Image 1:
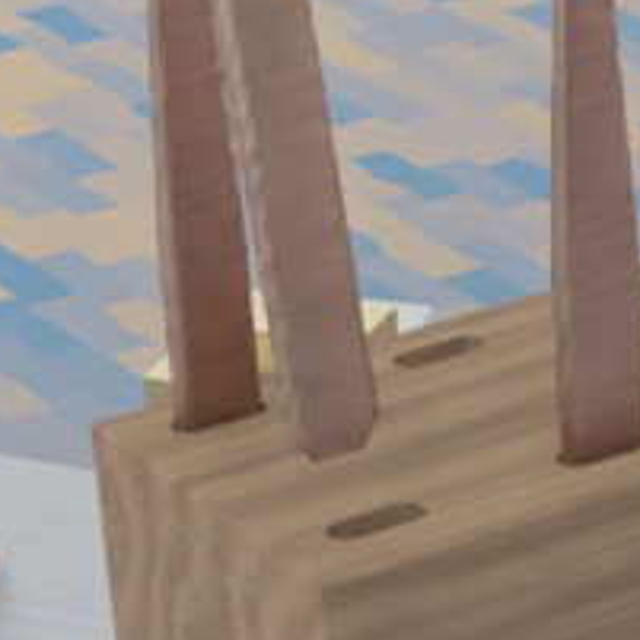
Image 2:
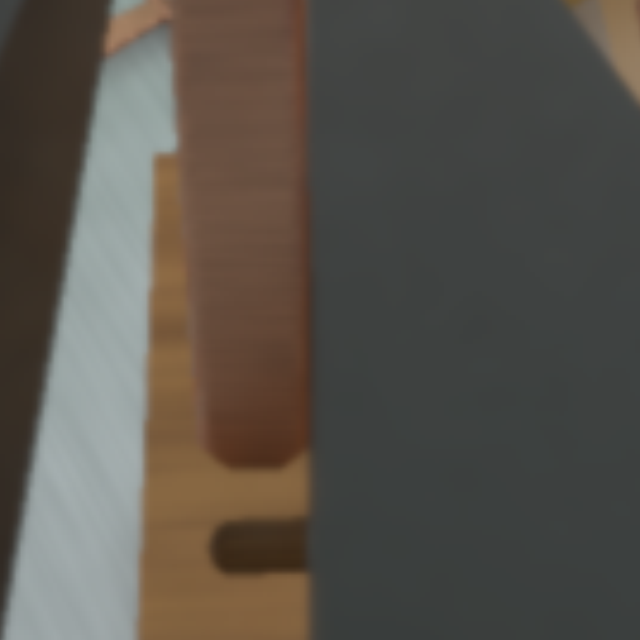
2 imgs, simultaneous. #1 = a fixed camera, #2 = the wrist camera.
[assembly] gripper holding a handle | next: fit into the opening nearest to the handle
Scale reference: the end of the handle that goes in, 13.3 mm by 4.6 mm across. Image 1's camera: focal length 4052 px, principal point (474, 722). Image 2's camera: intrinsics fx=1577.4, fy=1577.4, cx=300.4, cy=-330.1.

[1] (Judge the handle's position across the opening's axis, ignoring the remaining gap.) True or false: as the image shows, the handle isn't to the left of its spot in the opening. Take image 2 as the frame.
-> False
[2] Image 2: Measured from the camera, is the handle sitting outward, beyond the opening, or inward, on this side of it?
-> Outward
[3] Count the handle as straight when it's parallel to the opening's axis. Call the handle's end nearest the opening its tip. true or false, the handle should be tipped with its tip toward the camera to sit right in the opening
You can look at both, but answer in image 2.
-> false
